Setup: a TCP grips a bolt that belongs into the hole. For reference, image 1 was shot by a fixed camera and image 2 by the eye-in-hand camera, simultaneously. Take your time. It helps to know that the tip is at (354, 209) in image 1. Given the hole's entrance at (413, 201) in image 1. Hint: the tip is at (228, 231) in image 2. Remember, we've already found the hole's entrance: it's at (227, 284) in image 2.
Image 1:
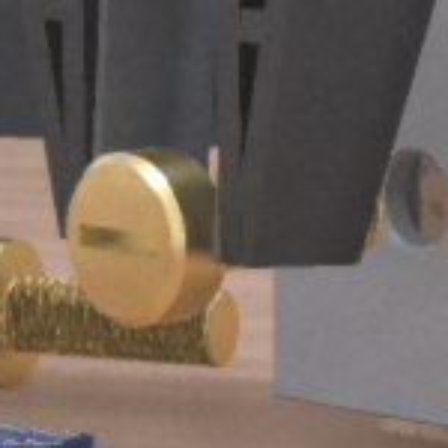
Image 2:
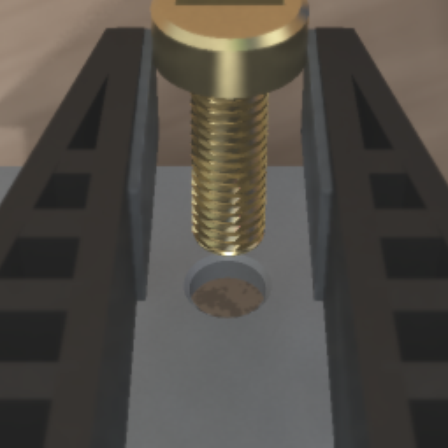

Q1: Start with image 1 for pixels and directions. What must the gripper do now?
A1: It's lined up and straight, so slide it straight in.
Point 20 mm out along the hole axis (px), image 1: (290, 219)
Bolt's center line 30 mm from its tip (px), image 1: (162, 235)
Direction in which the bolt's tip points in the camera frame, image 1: [0.71, -0.22, 0.67]
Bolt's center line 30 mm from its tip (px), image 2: (229, 45)
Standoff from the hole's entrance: 9.6 mm
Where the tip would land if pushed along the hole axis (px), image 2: (228, 284)
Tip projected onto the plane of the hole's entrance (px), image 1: (412, 200)
